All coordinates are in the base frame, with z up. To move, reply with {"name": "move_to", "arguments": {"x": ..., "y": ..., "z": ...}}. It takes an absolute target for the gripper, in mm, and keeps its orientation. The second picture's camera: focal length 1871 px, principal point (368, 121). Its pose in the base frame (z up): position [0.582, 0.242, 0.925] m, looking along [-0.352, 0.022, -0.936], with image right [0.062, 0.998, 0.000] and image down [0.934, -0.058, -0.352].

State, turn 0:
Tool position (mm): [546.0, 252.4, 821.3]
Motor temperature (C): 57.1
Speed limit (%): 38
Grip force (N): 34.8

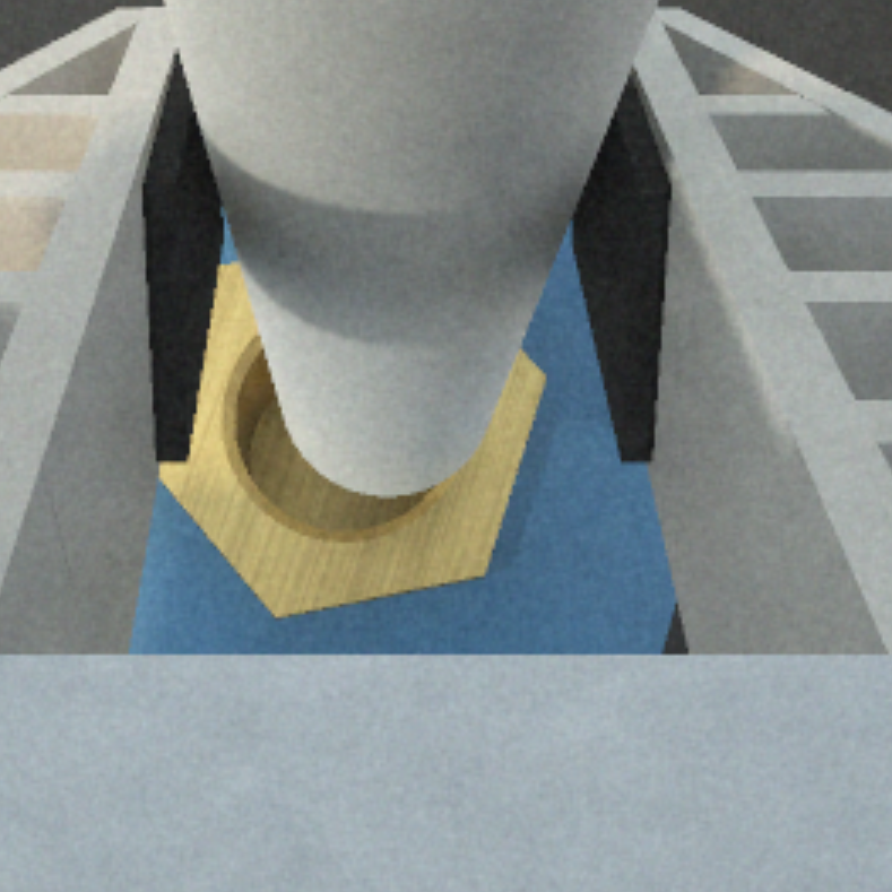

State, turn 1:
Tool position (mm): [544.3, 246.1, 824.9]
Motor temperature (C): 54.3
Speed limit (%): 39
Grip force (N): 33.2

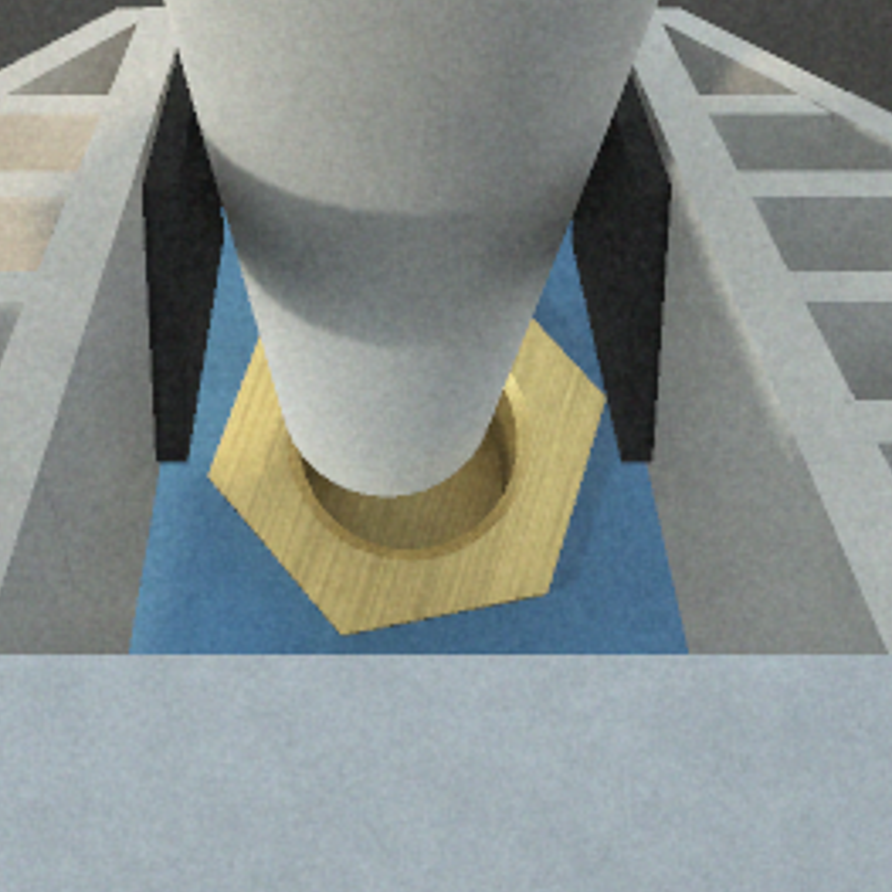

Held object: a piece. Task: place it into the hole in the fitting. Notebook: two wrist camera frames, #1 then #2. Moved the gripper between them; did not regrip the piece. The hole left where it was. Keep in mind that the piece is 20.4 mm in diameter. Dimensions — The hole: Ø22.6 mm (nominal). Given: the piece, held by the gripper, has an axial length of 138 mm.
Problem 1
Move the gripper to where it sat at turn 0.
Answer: {"name": "move_to", "arguments": {"x": 546.0, "y": 252.4, "z": 821.3}}
